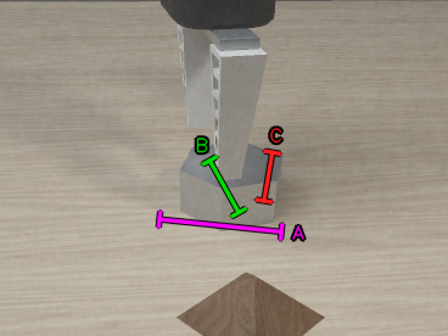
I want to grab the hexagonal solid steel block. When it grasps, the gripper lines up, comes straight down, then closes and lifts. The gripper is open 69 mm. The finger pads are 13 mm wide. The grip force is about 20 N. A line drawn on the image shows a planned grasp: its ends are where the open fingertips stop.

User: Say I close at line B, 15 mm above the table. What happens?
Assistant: It's held firmly, and lifts cleanly.
